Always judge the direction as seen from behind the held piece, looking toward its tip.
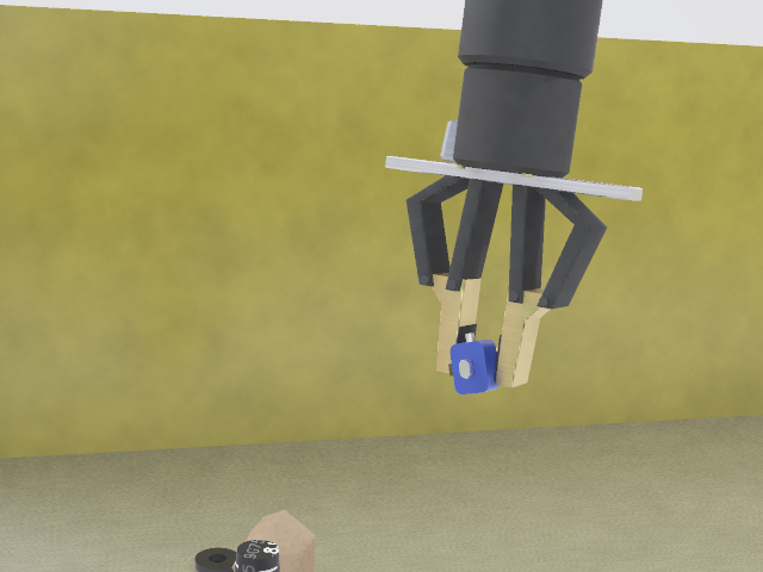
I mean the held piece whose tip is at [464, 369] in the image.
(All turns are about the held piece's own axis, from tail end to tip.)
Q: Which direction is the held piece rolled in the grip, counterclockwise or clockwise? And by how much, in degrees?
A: Clockwise, 17°
